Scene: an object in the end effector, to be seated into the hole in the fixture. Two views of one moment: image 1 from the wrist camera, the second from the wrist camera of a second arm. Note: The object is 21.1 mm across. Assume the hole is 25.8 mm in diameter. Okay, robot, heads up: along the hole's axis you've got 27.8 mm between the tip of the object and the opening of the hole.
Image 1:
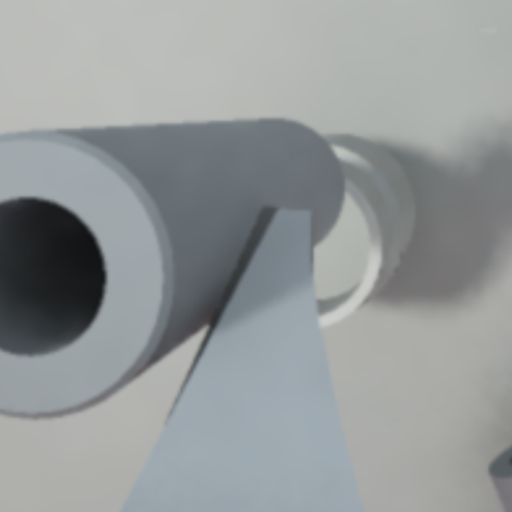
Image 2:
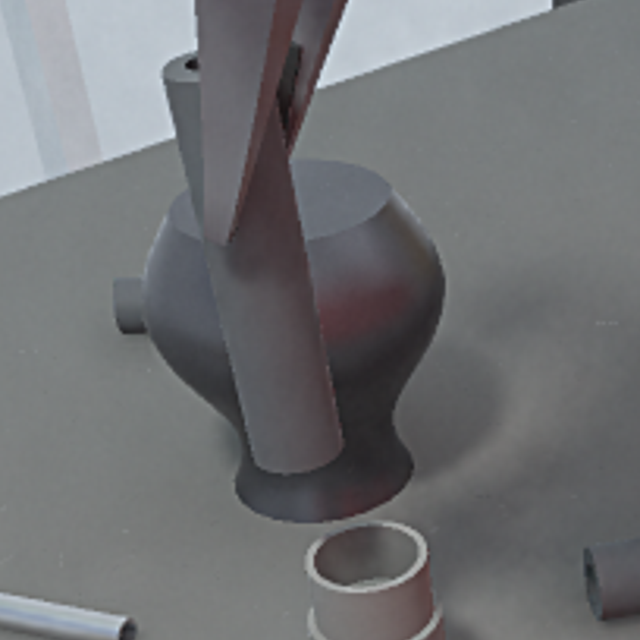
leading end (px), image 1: (275, 188)
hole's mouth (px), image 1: (298, 246)
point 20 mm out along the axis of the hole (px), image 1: (274, 267)
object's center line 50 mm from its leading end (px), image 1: (179, 222)
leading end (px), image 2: (298, 449)
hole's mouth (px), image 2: (366, 555)
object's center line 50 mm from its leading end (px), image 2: (254, 244)
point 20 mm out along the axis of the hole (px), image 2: (356, 485)
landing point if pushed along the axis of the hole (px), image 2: (315, 547)
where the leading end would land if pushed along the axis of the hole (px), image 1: (308, 170)
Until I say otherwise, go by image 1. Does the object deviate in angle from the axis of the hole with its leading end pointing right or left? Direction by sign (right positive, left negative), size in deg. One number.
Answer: 0
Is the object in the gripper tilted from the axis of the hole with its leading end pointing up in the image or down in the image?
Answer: down
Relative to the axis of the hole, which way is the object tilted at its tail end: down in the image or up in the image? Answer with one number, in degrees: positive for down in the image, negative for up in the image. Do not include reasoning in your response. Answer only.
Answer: -2
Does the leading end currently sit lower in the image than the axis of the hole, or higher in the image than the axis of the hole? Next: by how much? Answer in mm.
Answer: higher, 13.5 mm
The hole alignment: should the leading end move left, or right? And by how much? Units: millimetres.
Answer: left, 1.9 mm
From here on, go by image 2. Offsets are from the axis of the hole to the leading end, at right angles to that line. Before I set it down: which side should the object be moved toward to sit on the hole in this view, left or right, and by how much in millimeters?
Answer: Right, 11.8 millimeters
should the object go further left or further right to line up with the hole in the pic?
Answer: further right
